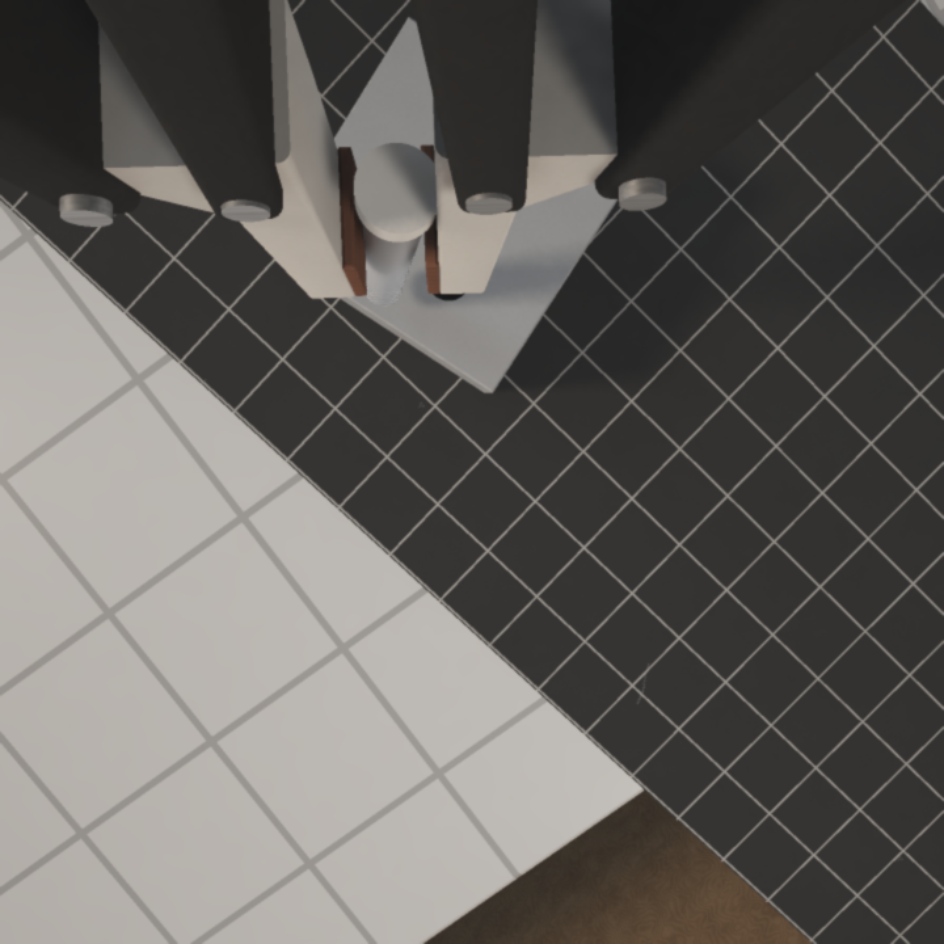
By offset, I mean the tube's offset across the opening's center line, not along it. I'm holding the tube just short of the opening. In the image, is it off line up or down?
down

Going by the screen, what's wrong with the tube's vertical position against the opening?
It's low

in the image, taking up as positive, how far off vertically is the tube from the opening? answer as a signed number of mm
-3.0 mm

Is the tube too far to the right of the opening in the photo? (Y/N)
N

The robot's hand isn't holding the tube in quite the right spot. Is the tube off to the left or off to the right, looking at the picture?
It's off to the left.

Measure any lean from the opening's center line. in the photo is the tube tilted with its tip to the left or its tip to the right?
left

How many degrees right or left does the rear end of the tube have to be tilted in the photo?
6° left.
